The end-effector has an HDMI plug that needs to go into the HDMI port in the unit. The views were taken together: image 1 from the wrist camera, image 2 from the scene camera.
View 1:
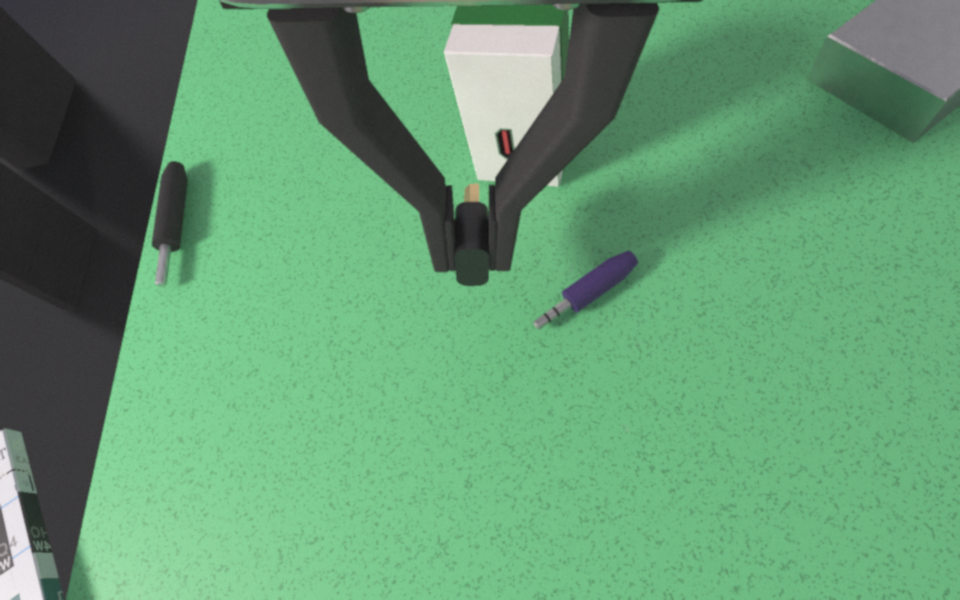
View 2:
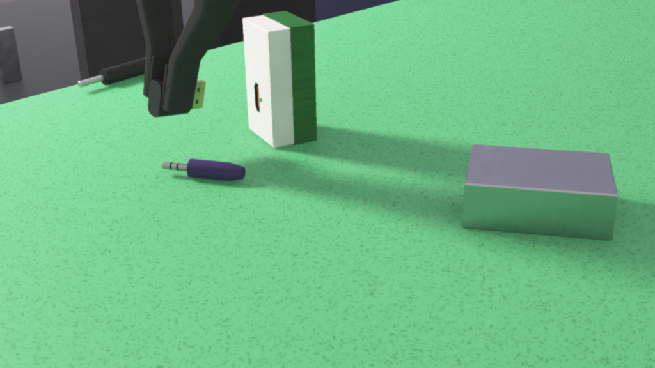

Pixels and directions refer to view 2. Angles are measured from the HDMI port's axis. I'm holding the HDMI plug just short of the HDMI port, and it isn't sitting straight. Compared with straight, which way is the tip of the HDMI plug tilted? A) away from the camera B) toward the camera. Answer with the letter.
A
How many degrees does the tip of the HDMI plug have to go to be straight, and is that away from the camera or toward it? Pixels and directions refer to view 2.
17°, toward the camera
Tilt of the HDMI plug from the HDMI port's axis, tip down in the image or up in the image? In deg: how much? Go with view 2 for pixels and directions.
2 degrees down
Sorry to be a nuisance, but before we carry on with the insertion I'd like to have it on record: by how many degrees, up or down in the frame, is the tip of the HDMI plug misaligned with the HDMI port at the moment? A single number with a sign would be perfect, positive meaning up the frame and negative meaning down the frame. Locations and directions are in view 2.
-2°
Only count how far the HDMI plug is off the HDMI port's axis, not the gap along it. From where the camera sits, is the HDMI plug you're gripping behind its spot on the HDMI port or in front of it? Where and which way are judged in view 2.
Behind
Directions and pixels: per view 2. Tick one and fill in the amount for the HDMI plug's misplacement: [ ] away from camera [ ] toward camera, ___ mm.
Away from camera, 2.5 mm
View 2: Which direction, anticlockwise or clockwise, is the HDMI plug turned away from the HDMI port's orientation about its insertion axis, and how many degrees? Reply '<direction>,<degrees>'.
clockwise,8
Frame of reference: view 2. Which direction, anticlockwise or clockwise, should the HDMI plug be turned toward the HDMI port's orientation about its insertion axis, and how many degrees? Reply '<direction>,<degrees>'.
anticlockwise,8
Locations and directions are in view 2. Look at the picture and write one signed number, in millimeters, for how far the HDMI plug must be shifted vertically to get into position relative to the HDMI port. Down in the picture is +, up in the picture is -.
+6.6 mm
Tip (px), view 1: (471, 199)
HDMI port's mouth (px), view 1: (505, 144)
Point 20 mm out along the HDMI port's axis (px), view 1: (493, 192)
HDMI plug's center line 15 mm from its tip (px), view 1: (472, 235)
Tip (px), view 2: (202, 93)
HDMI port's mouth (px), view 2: (256, 97)
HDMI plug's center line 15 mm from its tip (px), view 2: (176, 96)
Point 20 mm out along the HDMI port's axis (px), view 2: (220, 103)
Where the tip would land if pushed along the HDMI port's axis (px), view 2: (252, 84)
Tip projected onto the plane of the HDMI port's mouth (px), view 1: (490, 132)
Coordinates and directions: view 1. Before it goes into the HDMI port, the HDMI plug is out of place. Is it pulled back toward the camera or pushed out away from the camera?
Pulled back
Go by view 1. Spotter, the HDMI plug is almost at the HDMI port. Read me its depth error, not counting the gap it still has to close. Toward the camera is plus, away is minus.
+3.7 mm
